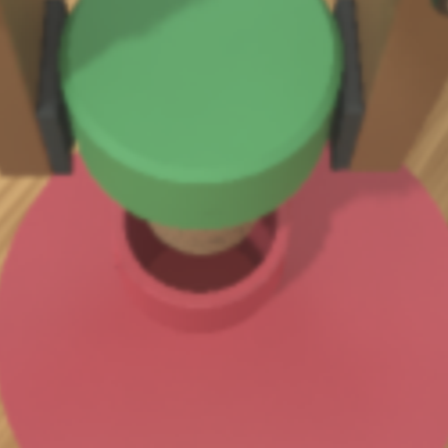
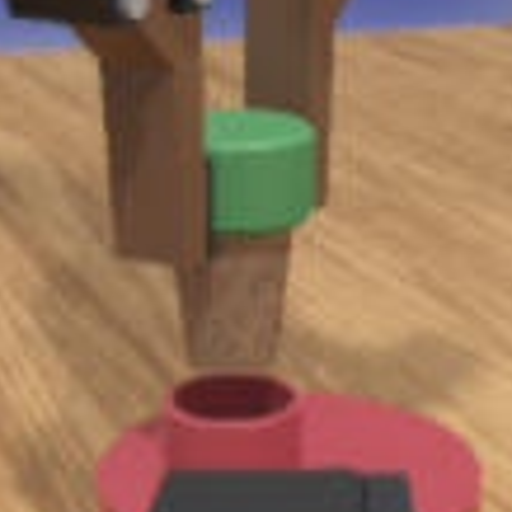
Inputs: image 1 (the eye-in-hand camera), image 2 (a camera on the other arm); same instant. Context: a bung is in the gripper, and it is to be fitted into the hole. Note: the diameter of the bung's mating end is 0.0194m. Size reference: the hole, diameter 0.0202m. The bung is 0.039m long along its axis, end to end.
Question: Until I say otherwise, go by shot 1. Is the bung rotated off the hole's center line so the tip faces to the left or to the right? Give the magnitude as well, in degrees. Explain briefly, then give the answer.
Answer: Tip at [202, 196]
30 mm back along its center line: [202, 87]
If it were straight, that would be at [203, 88]
The difference has a component of 0.7 px to the left
At about 9.83 px/mm, that's 0.7 / 9.83 = 0.1 mm
Its tail end leans asin(0.1 / 30) = 0° that way
Answer: 0 degrees
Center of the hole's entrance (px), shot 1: [201, 216]
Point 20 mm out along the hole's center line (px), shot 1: [201, 156]
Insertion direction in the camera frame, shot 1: [-0.07, 0.52, 0.85]
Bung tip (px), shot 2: [232, 356]
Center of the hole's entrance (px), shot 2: [232, 397]
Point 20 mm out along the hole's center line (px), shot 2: [231, 283]
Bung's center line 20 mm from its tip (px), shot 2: [230, 240]
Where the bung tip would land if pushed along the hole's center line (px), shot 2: [232, 396]
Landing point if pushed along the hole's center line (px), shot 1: [202, 216]
